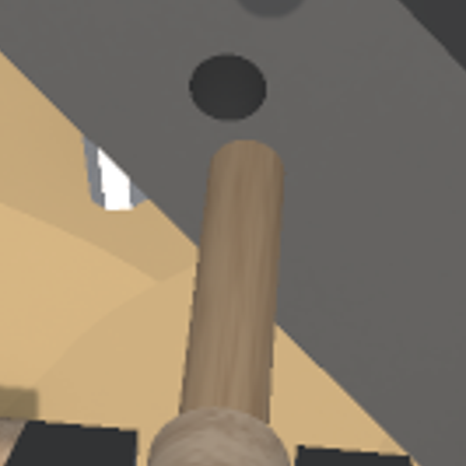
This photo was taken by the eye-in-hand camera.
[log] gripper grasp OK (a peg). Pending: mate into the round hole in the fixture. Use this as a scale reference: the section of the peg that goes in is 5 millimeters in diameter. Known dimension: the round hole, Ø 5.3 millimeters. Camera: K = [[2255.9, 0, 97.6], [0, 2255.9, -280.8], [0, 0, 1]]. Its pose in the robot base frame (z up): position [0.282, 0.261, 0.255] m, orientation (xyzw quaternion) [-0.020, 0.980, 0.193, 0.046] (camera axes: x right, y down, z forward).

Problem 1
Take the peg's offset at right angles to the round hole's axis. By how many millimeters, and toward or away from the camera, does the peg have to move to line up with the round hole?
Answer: 0.7 mm toward the camera.

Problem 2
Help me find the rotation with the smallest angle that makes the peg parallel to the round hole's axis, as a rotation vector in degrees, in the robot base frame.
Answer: [-2, -1, 0]

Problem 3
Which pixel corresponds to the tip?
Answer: (246, 173)

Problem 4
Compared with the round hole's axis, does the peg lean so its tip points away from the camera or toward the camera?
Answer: away

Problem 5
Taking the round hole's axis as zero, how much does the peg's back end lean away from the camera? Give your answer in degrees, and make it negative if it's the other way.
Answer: -2

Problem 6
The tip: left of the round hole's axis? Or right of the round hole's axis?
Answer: right

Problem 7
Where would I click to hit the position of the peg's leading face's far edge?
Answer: (244, 205)

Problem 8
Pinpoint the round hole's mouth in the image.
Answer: (228, 87)

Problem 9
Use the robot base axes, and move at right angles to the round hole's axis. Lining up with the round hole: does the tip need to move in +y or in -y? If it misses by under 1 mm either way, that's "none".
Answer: none

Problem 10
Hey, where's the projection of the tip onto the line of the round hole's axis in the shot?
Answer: (221, 161)

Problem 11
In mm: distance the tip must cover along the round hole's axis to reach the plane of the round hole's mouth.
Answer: 9.1 mm

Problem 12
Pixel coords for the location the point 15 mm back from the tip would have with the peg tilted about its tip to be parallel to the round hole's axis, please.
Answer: (237, 315)

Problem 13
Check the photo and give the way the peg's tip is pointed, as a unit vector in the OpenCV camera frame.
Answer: [0.11, -0.34, 0.93]

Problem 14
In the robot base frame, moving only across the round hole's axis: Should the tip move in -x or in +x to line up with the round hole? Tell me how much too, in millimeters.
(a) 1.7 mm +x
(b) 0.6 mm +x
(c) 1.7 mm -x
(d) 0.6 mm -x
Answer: a

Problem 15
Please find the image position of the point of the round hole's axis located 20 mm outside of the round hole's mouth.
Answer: (213, 261)

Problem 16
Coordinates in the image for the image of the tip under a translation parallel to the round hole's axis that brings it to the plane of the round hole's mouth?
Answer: (251, 99)

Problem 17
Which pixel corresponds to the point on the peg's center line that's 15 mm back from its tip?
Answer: (234, 307)

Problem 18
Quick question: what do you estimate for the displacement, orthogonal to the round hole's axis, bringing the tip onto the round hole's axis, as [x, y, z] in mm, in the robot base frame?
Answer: [1.7, -0.7, 0.0]
